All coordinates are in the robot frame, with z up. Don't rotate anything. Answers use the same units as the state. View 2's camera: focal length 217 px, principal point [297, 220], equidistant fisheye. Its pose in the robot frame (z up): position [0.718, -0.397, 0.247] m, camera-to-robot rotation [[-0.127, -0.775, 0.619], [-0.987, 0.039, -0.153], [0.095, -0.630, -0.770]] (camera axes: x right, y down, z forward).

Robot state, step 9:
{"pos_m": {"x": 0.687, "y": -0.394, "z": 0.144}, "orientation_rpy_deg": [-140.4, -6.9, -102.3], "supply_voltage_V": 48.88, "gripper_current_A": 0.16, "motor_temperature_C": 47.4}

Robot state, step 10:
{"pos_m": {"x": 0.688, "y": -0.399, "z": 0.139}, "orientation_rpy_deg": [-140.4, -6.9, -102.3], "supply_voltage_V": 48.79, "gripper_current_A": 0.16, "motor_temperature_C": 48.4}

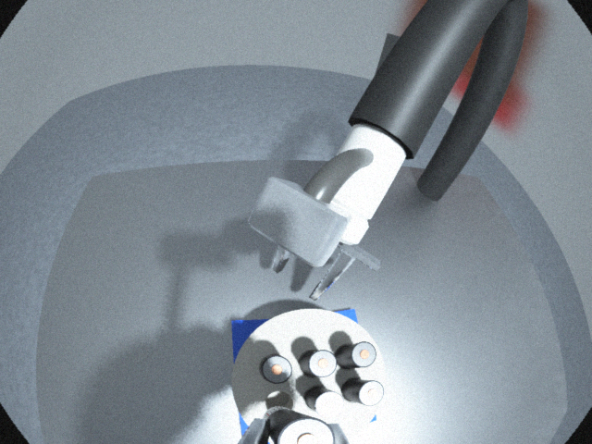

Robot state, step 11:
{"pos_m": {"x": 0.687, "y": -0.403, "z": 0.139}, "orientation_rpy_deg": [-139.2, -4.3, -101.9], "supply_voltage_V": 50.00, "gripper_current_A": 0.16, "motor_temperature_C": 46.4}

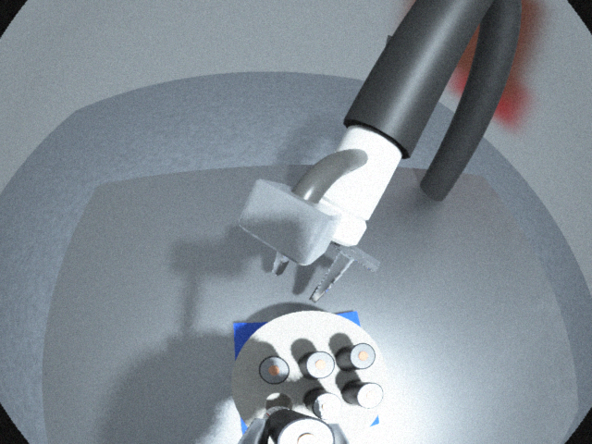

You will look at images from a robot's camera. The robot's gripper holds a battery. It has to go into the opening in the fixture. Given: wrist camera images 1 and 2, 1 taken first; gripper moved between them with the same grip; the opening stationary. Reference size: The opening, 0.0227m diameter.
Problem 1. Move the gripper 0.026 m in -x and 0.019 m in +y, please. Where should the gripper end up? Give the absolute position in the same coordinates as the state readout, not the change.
{"x": 0.661, "y": -0.384, "z": 0.139}
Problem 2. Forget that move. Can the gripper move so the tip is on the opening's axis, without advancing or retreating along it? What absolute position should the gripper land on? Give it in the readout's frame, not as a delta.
{"x": 0.691, "y": -0.404, "z": 0.139}
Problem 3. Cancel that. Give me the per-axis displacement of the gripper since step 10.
{"x": -0.001, "y": -0.004, "z": 0.000}
